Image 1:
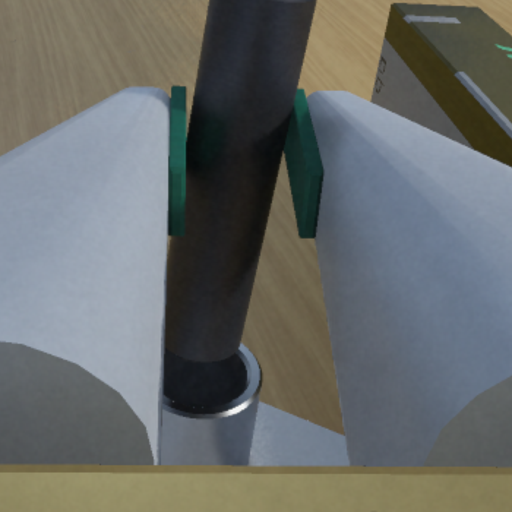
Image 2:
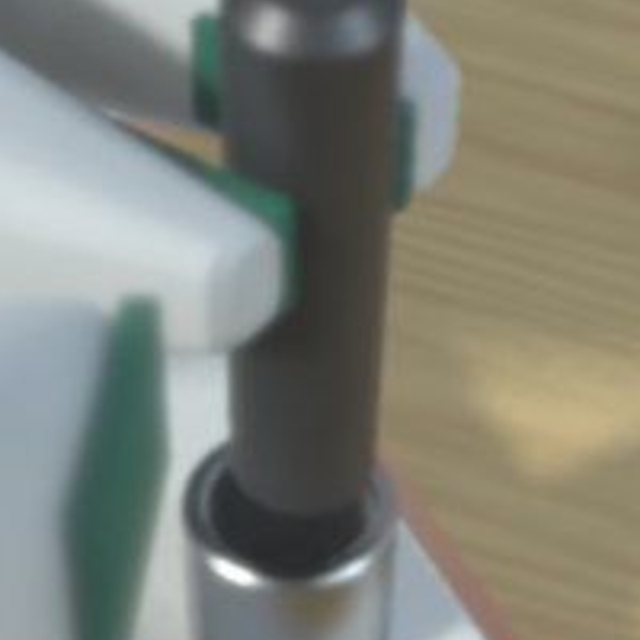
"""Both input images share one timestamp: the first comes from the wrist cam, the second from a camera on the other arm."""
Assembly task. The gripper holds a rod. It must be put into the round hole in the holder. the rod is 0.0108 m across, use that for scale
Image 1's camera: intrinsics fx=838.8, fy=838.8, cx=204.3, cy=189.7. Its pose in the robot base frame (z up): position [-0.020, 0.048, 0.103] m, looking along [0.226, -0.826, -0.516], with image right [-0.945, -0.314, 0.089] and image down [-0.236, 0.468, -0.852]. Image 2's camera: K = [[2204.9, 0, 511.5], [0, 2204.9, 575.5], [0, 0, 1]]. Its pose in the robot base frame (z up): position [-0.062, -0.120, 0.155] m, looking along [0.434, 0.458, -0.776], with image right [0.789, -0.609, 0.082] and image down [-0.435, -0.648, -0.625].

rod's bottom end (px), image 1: (196, 343)
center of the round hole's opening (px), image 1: (199, 368)
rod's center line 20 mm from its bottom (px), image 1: (223, 206)
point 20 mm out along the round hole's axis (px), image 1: (214, 240)
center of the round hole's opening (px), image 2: (290, 500)
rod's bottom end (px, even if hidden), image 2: (302, 466)
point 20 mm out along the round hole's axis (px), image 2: (291, 310)
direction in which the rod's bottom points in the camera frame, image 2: [-0.09, 0.55, 0.83]
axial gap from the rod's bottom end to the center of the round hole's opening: 3.7 mm
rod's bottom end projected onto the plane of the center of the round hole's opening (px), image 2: (301, 499)
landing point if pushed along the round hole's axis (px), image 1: (194, 364)
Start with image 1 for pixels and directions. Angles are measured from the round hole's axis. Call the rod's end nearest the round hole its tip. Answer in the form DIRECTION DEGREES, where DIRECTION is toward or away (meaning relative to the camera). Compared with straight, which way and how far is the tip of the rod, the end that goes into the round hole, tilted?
toward 4
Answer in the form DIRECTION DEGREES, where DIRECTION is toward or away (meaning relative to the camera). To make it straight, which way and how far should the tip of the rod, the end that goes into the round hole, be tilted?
away 4
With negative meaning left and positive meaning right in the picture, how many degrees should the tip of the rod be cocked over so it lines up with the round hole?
4°
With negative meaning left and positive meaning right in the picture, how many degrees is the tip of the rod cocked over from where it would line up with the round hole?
-4°
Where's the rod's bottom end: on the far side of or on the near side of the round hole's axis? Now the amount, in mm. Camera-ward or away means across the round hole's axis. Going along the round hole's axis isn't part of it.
0.6 mm to the far side
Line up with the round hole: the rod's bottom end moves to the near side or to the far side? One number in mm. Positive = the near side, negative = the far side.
0.6
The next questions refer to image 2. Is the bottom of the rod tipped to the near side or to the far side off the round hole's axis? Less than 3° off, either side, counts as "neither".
far side
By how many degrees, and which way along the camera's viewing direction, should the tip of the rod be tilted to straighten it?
5° toward the camera
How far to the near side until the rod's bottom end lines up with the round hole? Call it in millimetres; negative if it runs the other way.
0.1
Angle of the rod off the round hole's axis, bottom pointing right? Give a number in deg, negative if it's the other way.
0
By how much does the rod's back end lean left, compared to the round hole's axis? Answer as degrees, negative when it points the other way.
0
